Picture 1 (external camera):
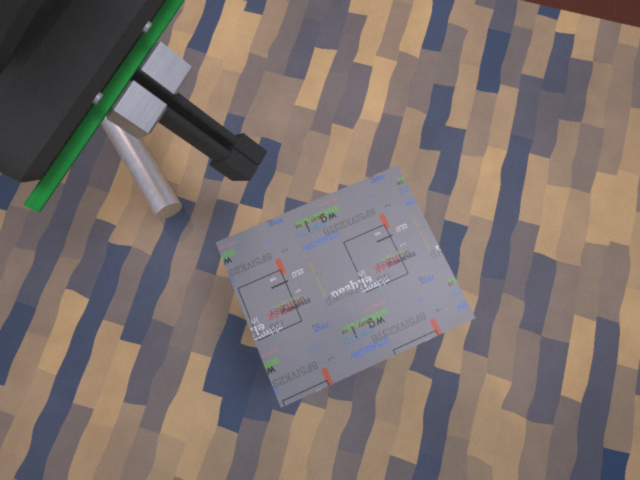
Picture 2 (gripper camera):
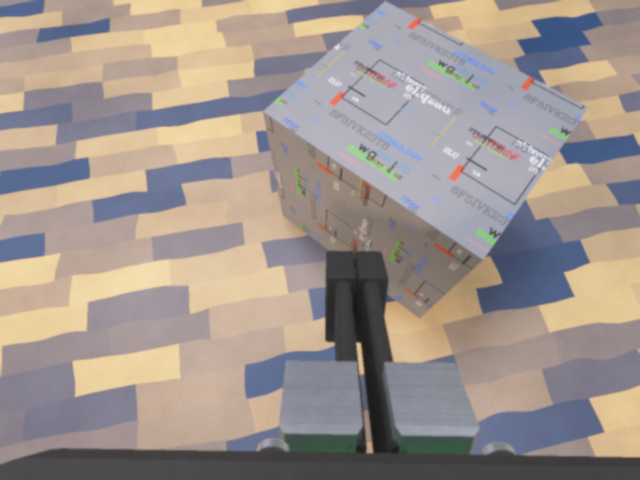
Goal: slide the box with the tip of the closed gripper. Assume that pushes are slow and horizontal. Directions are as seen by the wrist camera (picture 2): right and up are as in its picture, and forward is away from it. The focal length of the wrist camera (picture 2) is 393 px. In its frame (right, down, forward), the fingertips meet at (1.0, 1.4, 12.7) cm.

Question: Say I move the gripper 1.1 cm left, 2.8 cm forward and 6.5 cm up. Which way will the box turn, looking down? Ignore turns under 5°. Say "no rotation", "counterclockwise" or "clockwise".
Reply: clockwise

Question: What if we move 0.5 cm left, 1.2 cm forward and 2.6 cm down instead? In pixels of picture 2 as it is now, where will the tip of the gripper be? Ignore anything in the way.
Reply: (335, 353)

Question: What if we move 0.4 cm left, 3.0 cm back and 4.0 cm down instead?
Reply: (347, 458)

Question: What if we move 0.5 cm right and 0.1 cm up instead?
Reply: (367, 279)

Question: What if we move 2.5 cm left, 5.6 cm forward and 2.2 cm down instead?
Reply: (288, 317)

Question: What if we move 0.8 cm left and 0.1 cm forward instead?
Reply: (328, 283)

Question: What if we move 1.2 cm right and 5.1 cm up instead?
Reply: (390, 125)

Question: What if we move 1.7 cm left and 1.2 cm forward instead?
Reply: (302, 279)

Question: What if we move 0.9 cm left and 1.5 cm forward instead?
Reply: (324, 278)
